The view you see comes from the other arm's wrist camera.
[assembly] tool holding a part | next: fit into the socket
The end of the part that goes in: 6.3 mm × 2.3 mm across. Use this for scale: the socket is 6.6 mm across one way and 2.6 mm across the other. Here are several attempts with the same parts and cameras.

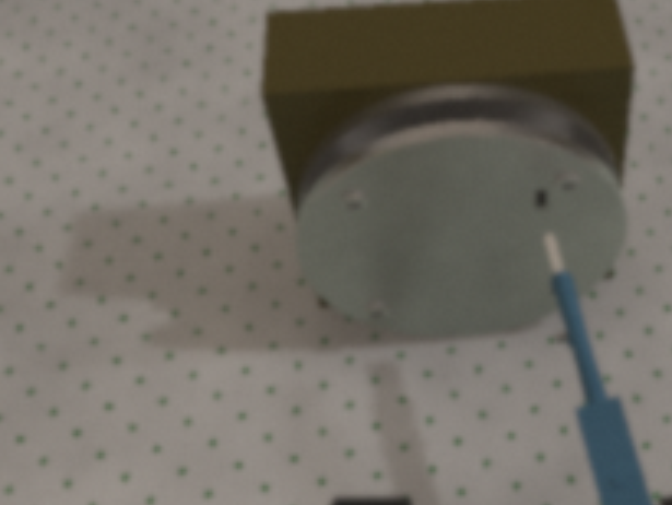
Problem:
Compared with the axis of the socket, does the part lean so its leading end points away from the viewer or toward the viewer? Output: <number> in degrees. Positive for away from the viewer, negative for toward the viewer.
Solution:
-6
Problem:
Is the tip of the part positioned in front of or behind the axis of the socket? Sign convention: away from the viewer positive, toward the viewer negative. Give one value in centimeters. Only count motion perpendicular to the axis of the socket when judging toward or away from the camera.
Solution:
0.13

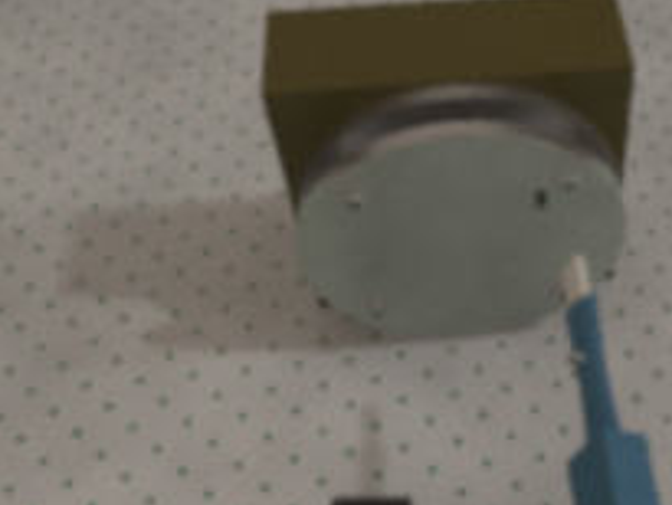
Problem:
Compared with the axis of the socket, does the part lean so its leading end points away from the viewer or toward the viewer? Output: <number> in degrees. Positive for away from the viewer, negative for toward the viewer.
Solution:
0
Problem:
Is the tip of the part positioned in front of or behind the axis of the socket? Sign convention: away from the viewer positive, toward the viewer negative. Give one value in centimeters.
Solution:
-0.64

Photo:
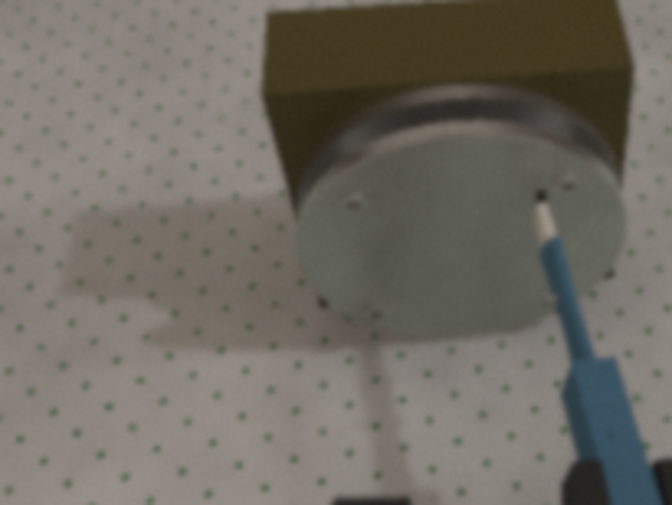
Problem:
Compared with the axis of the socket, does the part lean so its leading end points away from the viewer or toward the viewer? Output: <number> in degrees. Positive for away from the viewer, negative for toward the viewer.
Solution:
-4
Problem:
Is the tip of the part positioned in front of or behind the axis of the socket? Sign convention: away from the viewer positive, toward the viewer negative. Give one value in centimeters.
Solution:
-0.16
